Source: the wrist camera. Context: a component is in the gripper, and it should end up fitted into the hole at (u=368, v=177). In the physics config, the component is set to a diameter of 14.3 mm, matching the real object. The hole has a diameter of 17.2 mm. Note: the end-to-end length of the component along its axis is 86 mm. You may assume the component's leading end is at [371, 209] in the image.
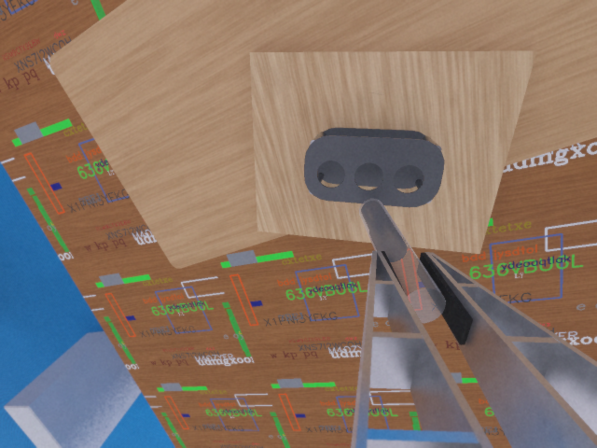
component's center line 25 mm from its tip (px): [381, 227]
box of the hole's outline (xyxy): [354, 162, 383, 190]
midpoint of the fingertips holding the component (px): [400, 261]
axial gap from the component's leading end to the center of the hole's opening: 16 mm
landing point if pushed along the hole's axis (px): [371, 200]

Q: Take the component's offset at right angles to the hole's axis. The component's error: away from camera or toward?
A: Away from the camera.

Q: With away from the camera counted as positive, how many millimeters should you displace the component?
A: -15 mm

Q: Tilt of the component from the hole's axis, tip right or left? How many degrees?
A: 11 degrees left

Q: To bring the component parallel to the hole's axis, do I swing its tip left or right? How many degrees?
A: 11 degrees right
